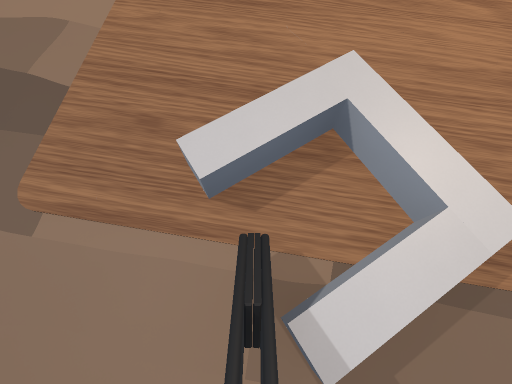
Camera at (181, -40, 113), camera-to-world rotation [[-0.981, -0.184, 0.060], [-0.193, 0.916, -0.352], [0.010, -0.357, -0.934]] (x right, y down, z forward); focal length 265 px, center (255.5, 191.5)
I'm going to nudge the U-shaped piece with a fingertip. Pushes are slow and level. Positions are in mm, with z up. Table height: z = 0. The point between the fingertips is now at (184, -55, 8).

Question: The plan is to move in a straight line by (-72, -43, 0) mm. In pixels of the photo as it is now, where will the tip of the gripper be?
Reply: (437, 185)

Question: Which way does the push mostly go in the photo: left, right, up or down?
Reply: right

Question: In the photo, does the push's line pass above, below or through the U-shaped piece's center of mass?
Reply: Below it

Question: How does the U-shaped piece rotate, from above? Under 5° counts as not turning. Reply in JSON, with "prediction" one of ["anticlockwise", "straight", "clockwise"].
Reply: {"prediction": "anticlockwise"}

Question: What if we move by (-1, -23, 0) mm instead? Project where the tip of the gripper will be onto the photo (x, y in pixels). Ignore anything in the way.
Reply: (266, 196)

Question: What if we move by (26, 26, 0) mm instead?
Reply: (168, 309)
